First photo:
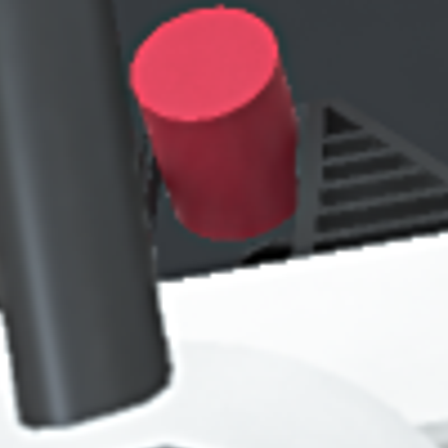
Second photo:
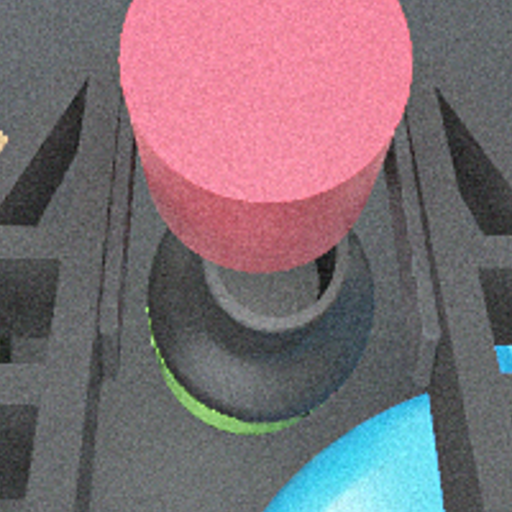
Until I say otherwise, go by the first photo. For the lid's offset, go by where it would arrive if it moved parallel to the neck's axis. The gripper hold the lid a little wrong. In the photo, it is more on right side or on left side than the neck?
Left side
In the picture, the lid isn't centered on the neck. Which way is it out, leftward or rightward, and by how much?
Leftward, 1.3 mm
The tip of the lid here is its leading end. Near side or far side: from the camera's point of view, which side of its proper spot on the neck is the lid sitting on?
Far side
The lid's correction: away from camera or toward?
Toward the camera.
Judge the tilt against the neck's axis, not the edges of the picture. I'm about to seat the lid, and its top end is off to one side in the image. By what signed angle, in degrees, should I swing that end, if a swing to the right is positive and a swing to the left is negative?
2°
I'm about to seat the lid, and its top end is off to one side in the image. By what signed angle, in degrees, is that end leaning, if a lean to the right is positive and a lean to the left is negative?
-2°
